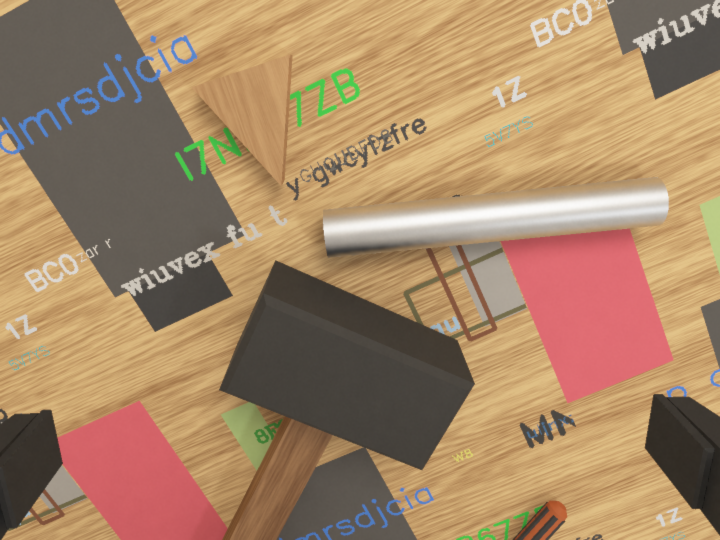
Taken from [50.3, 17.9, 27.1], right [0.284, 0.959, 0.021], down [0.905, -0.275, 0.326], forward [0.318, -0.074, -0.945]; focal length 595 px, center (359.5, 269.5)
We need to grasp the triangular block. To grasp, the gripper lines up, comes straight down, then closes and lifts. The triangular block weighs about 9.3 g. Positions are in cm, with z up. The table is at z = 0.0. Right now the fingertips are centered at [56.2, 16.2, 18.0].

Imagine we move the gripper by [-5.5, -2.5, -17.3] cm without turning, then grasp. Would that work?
Yes
